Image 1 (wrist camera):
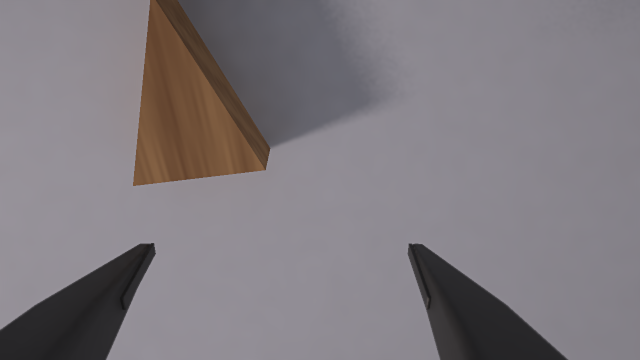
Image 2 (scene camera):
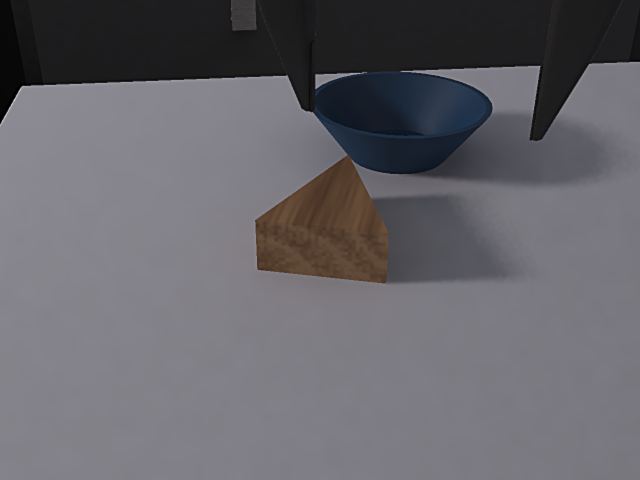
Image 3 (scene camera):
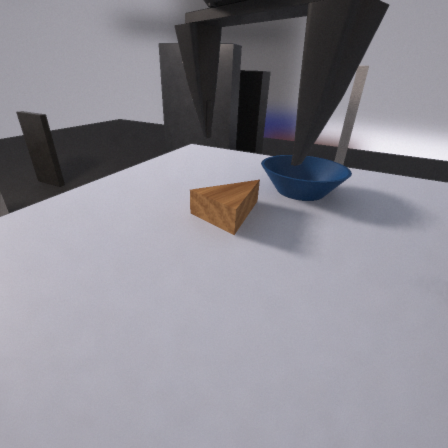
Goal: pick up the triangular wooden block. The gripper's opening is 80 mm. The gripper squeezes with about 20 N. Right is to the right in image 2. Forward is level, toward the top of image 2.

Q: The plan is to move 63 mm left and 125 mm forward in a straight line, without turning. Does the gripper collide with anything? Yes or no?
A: No
